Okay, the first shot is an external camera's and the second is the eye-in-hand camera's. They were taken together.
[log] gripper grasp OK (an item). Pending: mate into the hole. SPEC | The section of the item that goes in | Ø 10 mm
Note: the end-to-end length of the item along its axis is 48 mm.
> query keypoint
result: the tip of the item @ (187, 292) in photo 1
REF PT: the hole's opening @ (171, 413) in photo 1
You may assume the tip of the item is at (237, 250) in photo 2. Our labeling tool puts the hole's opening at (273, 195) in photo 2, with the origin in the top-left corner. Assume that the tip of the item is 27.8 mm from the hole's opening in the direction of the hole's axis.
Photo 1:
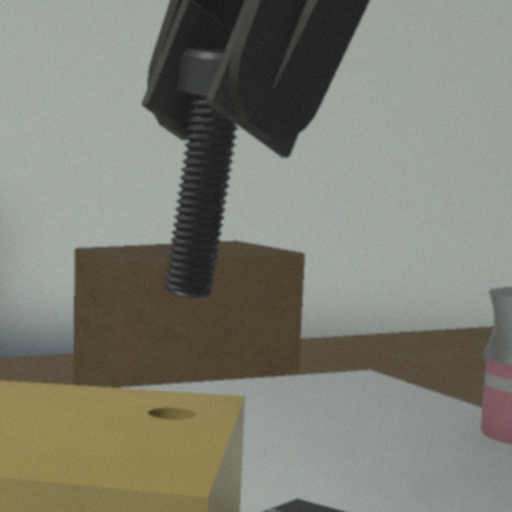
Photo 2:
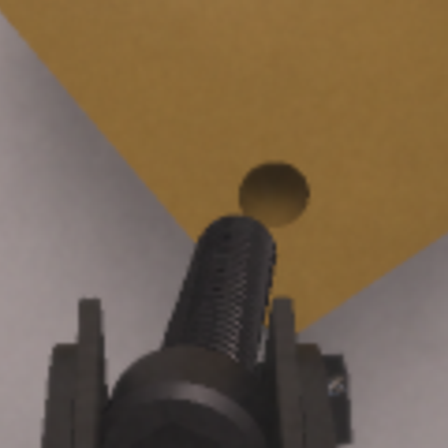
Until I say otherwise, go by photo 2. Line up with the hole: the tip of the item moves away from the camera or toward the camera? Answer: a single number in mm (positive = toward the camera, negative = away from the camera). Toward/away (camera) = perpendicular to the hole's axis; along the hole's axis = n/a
-4.9

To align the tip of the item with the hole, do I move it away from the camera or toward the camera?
away

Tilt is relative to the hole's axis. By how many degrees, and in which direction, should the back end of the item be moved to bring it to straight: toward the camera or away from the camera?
2.3°, away from the camera

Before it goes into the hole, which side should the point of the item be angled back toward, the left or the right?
It should be angled back toward the left.

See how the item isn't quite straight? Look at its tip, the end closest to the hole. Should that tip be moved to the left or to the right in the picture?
Left

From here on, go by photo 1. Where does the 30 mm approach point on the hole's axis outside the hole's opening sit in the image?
(175, 276)

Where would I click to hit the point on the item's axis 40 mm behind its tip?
(218, 93)

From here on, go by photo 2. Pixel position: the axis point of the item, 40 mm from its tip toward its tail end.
(191, 419)

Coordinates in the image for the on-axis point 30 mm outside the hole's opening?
(295, 282)

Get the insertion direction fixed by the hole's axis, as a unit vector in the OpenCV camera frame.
[0.01, -0.46, 0.89]

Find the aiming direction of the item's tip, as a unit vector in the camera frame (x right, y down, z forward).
[0.18, -0.45, 0.88]

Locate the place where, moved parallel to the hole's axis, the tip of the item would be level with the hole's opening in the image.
(225, 173)

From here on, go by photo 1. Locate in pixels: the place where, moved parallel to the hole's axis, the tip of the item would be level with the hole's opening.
(183, 422)
